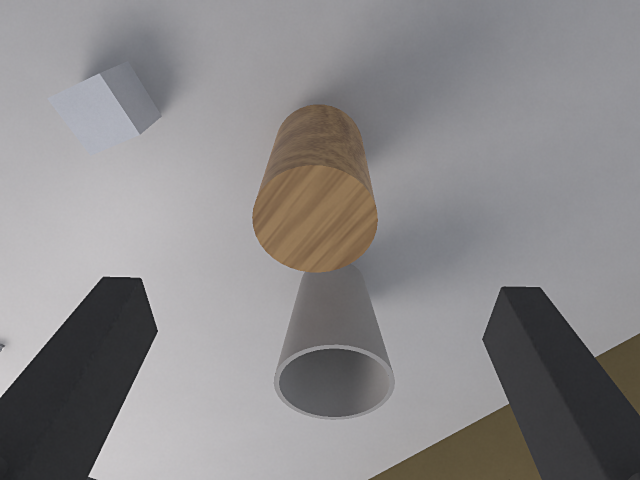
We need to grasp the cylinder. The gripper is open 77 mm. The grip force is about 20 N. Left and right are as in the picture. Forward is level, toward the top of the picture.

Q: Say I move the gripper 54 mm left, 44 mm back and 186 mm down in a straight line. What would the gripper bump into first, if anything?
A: The cylinder
